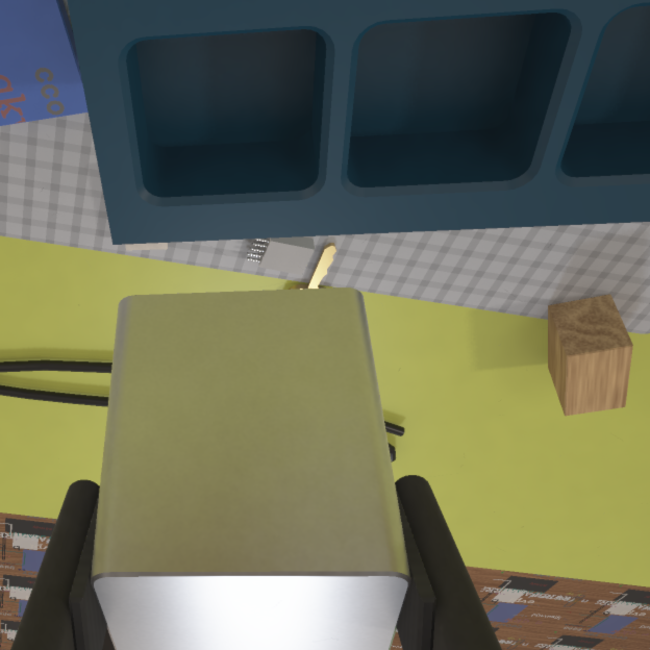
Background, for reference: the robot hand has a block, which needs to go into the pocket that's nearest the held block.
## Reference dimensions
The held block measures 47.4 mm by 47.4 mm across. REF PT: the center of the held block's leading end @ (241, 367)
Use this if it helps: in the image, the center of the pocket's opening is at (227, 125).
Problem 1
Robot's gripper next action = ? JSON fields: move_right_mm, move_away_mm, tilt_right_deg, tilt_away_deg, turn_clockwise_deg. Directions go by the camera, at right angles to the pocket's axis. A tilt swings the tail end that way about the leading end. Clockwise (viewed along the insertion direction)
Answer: {"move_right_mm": -1.7, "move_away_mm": -1.7, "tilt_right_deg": 0, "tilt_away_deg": 0, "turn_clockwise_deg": 0}
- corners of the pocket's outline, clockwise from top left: (122, 45), (328, 31), (318, 194), (144, 202)
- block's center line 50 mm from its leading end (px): (248, 592)
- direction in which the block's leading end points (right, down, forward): [0.04, -0.75, 0.66]
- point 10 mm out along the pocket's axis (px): (228, 147)
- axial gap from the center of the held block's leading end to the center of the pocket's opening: 85.2 mm
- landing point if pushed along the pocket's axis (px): (233, 130)
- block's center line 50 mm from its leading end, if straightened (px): (248, 592)
